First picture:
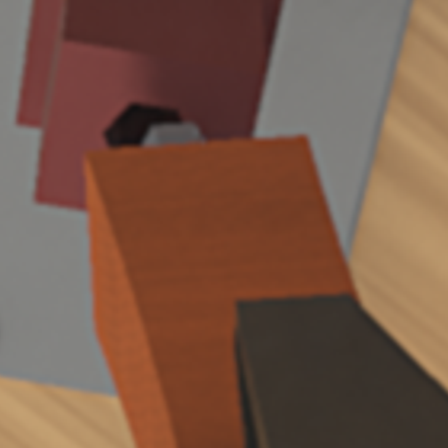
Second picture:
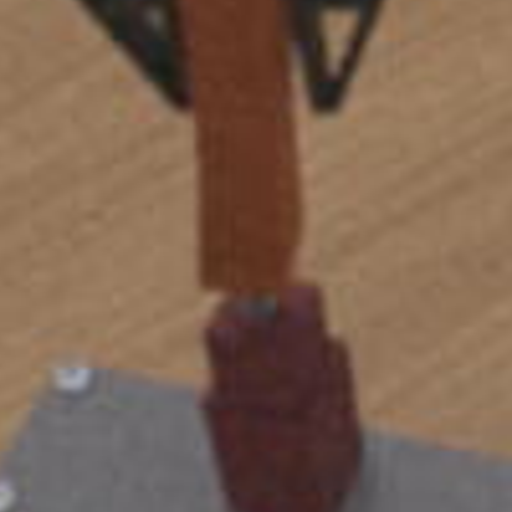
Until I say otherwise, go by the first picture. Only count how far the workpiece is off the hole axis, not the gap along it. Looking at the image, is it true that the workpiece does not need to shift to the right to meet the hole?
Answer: Yes

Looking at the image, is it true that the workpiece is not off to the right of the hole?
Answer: No

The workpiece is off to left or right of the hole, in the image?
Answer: Right

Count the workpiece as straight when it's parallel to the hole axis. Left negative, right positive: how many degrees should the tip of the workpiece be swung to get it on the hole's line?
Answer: 7°

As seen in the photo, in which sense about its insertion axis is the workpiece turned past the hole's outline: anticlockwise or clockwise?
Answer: anticlockwise

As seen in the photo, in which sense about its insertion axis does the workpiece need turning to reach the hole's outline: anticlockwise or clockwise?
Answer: clockwise

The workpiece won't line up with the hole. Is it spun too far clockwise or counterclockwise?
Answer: It's spun 12° too far counterclockwise.

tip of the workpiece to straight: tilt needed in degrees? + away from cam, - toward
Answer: -9°

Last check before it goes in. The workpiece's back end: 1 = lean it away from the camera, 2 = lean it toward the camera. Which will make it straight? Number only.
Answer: 1
